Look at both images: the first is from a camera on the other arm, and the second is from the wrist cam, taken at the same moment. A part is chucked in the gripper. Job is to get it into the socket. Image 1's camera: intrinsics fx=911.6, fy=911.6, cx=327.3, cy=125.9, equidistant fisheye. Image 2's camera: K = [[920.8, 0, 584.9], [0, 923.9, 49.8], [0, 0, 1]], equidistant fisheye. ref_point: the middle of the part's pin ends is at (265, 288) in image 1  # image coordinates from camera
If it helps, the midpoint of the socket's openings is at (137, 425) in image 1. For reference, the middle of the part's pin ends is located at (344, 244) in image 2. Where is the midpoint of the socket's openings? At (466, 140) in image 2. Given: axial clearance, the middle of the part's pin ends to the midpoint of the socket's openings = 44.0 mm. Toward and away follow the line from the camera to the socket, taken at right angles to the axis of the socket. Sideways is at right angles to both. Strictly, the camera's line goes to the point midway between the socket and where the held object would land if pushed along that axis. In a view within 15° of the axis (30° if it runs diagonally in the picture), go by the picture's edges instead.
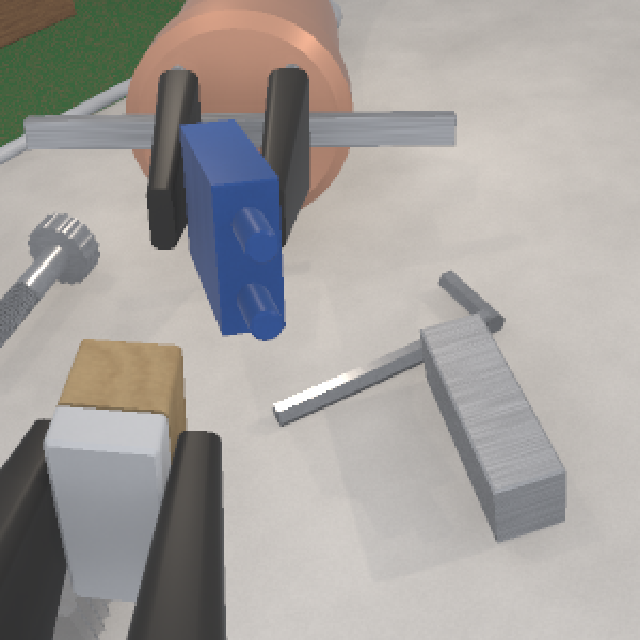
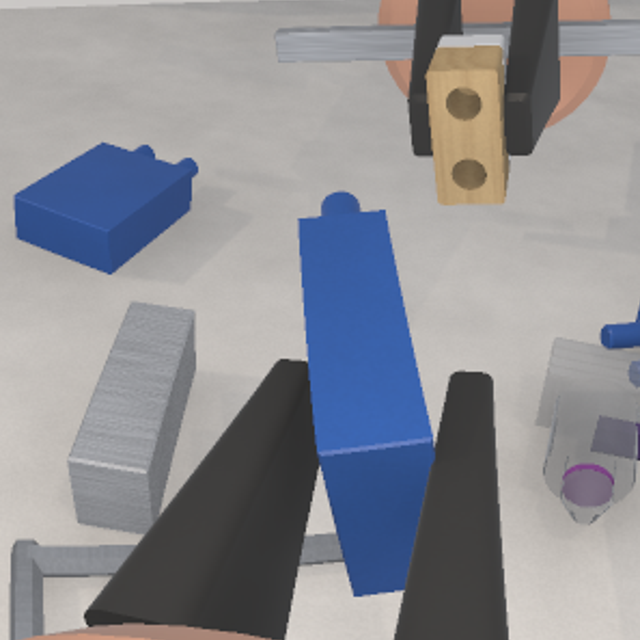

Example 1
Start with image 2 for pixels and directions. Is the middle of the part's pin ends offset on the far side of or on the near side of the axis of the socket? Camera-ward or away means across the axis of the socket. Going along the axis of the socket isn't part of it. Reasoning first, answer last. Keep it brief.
Image 2: tip at (344, 244), socket at (466, 140)
Image 1: tip at (265, 288), socket at (137, 425)
Let g be the gap along the axis, d the offset away from image 2's camera, and s the offset to the right in image 2
s ≈ -17.1 mm
In image 2 it looks 24.5 mm out along the axis: 0.45 g + 0.89 d + 0.08 s = 24.5
In image 1 it looks 33.0 mm out along the axis: 0.67 g - 0.6 d - 0.44 s = 33.0
Solving: g = 44.1 mm, d = 6.8 mm
Final answer: Far side

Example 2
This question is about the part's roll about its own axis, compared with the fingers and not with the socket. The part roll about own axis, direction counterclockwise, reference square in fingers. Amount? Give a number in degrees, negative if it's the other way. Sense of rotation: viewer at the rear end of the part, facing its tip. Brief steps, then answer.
Across its tip, its midline runs from (326, 246) to (363, 242)
Square in the fingers, that would run from (326, 246) to (363, 241)
So it's rolled about 1° clockwise
Final answer: -1

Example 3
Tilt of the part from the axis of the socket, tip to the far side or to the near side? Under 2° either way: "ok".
ok

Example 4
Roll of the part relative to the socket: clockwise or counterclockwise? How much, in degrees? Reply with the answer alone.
3° clockwise

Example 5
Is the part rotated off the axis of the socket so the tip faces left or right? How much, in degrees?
17° left
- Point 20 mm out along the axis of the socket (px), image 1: (156, 353)
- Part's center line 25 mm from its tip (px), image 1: (240, 242)
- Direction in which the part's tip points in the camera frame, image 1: [0.29, 0.26, -0.92]
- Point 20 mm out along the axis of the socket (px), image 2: (456, 182)
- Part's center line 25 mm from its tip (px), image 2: (357, 335)
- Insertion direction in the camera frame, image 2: [-0.01, -0.35, 0.94]
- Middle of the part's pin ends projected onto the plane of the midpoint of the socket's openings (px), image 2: (386, 141)
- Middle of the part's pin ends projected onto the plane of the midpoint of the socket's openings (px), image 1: (251, 432)

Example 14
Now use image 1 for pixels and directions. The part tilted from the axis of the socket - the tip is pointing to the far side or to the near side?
Near side

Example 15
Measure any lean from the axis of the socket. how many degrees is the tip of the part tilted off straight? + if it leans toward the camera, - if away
+10°
